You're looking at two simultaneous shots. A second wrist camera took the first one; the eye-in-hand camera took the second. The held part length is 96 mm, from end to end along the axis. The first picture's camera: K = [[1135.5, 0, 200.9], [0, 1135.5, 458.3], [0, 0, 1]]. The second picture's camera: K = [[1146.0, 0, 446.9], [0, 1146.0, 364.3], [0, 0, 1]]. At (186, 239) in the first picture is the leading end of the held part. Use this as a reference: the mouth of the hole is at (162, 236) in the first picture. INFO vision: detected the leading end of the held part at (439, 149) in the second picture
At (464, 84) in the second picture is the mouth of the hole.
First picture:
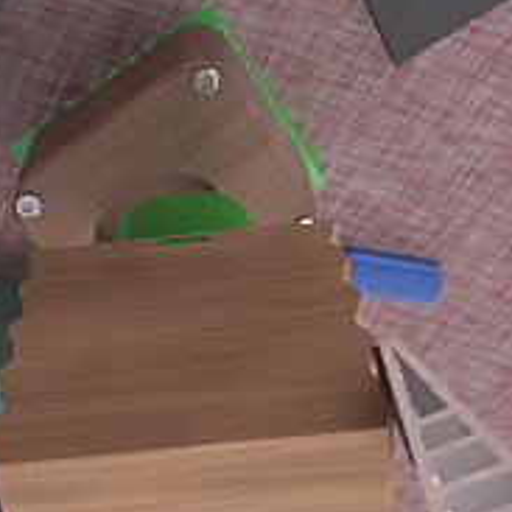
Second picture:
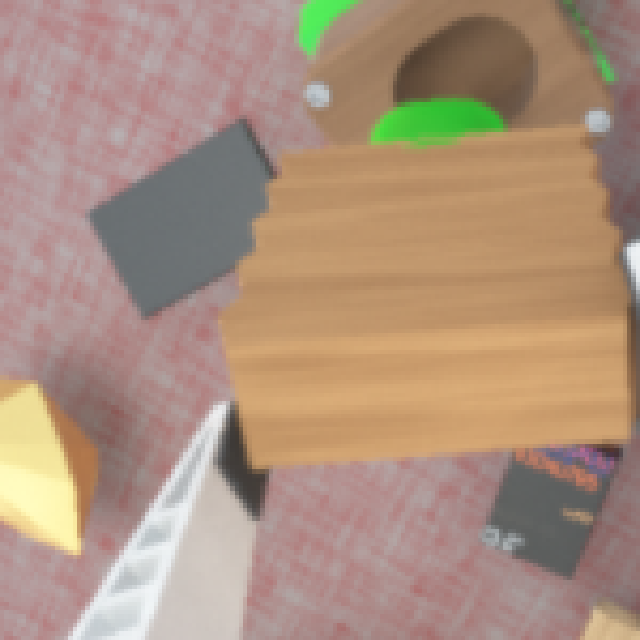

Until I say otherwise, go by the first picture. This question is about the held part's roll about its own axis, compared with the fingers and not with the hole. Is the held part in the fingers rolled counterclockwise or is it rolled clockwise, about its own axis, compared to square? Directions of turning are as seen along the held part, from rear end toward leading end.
Clockwise

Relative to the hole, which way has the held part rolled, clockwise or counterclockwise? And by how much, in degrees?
Clockwise, 29°

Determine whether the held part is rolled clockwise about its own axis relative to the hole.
Yes

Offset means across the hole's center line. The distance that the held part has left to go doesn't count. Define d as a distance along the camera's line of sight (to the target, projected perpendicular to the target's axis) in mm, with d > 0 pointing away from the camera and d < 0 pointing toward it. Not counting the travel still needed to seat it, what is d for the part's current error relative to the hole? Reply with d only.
-7.5

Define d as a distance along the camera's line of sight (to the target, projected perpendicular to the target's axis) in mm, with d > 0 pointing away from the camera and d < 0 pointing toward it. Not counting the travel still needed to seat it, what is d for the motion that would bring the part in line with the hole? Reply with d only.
7.5

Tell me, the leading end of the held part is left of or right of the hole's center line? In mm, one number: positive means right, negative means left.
5.3

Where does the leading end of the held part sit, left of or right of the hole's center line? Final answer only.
Right

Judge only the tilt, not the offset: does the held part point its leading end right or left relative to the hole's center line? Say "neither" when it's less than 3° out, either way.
neither

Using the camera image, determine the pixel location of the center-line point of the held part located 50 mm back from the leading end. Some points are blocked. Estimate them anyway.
(190, 352)

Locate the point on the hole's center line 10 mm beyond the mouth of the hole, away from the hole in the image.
(162, 254)

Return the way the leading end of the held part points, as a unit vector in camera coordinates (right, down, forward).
[-0.02, -0.55, 0.84]

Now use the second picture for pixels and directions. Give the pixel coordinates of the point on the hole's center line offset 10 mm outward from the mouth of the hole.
(465, 98)

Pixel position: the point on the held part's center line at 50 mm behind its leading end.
(436, 251)

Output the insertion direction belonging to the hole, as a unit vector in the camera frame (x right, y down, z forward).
[0.00, -0.52, 0.86]

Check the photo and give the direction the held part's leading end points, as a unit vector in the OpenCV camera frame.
[0.01, -0.51, 0.86]

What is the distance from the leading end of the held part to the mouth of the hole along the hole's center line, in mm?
20.2 mm

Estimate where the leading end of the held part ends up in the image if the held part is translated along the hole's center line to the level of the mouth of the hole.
(440, 117)

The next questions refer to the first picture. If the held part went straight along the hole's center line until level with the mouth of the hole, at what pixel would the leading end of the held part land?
(185, 205)

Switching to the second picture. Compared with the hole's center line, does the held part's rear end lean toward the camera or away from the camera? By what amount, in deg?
0°

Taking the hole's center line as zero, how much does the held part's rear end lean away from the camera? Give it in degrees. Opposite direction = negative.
0

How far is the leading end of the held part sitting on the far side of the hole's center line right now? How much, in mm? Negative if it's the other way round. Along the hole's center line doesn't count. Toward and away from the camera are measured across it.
7.4

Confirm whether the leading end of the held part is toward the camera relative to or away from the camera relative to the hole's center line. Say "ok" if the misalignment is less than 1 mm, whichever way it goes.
Away
